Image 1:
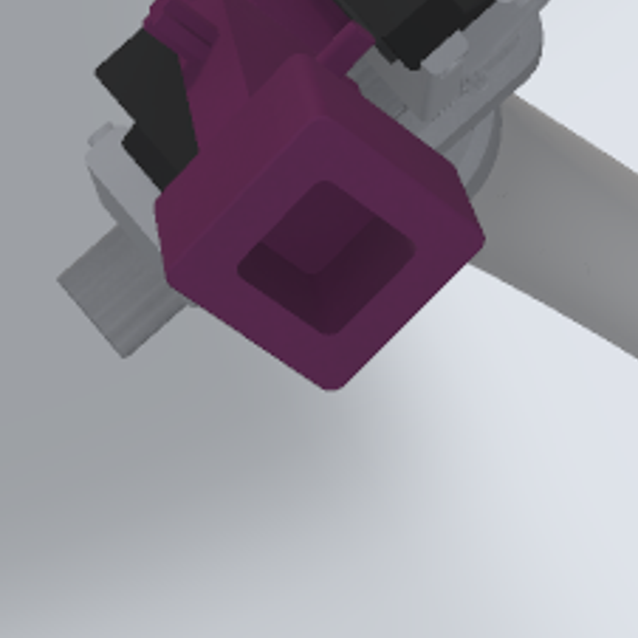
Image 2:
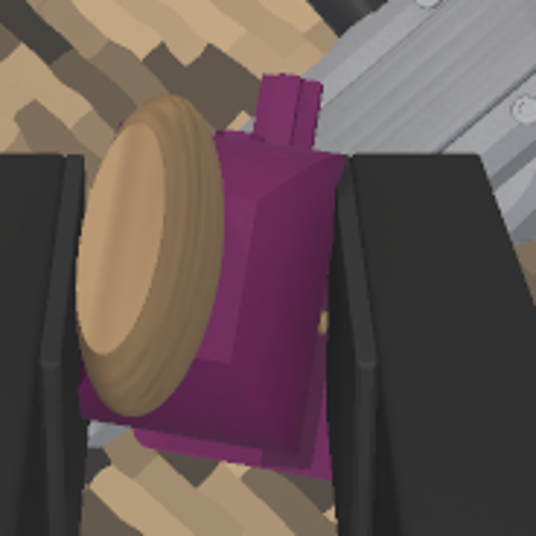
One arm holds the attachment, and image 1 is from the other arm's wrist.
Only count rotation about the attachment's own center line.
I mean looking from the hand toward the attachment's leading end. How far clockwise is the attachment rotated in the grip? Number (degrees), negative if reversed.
9.9
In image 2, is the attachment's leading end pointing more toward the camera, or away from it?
Away
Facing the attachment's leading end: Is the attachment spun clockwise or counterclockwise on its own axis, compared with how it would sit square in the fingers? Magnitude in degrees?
9.9° counterclockwise
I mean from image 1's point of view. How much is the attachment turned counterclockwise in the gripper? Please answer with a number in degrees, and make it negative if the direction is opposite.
9.9
